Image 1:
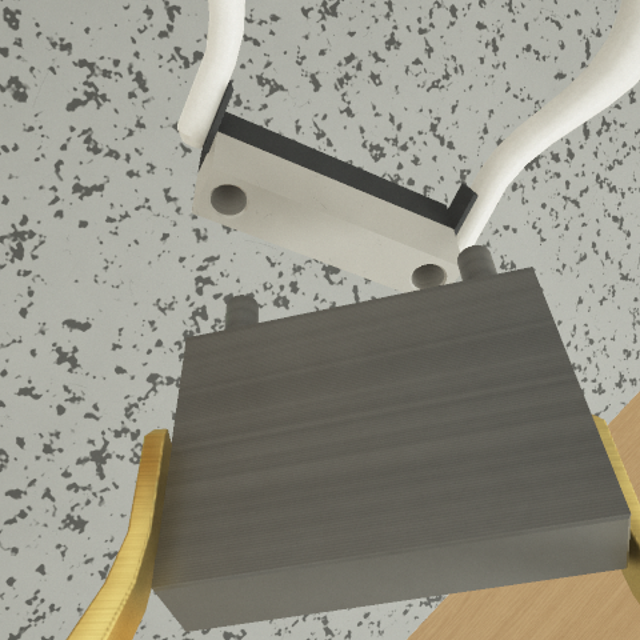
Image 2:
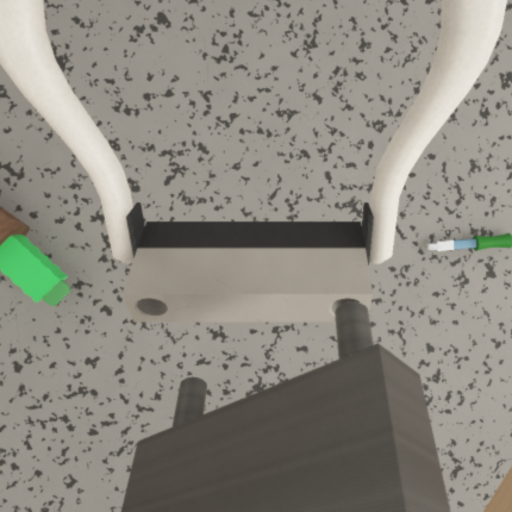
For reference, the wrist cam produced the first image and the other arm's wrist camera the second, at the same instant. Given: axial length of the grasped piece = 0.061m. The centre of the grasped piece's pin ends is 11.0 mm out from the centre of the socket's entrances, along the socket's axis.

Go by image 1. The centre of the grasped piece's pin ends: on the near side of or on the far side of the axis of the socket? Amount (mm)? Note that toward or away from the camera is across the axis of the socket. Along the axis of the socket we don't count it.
1.8 mm to the far side
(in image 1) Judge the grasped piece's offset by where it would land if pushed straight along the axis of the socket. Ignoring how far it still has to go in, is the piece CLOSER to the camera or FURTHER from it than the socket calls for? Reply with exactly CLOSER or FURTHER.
FURTHER
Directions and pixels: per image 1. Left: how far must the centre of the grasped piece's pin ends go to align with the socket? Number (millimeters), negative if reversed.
+3.6
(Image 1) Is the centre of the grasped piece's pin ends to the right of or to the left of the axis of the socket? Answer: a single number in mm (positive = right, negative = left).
+3.6
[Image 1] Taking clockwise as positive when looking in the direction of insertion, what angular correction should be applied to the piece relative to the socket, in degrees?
40°
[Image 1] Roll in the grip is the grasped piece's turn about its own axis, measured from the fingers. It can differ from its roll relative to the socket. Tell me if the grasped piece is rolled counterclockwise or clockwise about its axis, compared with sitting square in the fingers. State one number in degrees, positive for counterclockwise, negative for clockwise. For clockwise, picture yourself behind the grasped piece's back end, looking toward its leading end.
+13
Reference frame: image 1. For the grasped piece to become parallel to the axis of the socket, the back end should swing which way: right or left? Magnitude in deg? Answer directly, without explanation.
0°
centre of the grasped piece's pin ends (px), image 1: (355, 281)
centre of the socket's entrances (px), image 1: (332, 241)
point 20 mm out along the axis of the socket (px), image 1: (338, 307)
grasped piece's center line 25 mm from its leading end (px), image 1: (366, 377)
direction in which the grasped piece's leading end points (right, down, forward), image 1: [-0.02, -0.66, 0.75]
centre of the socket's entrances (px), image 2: (249, 308)
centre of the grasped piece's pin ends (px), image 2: (264, 349)
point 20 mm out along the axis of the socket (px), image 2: (242, 391)
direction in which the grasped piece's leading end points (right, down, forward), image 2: [0.00, -0.70, 0.72]
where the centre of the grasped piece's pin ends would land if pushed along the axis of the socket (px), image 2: (266, 307)
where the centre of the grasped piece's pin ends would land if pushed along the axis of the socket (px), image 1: (351, 246)
